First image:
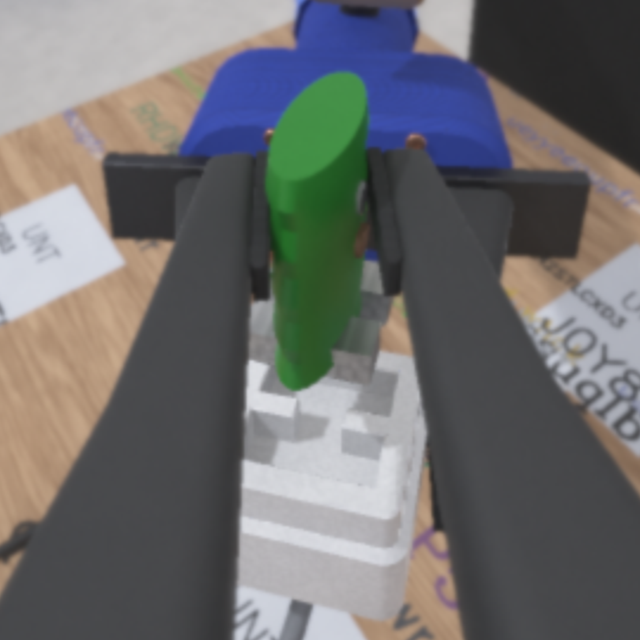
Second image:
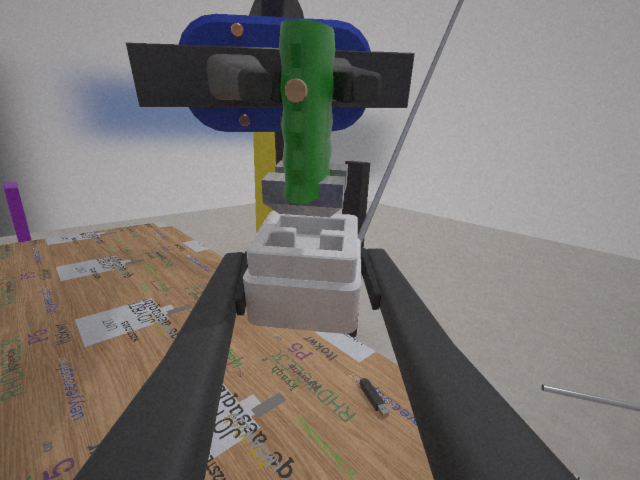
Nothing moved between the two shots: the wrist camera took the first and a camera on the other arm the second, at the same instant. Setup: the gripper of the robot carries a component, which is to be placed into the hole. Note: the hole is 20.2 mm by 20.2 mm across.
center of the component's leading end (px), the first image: (322, 341)
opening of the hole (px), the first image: (320, 411)
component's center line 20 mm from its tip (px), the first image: (321, 237)
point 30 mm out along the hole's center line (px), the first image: (318, 258)
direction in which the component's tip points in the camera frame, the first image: [0.00, 0.86, 0.51]
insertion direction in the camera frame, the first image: [0.00, 0.86, 0.51]
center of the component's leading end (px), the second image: (308, 206)
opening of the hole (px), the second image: (307, 230)
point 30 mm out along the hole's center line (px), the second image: (308, 119)
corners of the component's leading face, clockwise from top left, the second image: (289, 196), (334, 199), (329, 217), (278, 213)
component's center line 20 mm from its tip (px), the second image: (308, 124)
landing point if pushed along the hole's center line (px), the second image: (308, 238)
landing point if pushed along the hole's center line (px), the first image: (323, 385)
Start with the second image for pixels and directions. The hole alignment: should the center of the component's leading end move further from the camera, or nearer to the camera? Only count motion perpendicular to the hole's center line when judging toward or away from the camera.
further
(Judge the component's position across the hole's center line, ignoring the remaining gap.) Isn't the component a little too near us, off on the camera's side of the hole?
Yes
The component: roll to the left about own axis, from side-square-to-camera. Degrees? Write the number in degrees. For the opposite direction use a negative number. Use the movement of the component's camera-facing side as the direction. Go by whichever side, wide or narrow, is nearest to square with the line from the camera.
9
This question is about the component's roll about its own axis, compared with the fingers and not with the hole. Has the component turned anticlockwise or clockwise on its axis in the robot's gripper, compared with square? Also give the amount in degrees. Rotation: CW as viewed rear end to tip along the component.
18° clockwise
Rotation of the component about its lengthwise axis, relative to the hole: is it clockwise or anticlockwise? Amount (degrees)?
2° clockwise
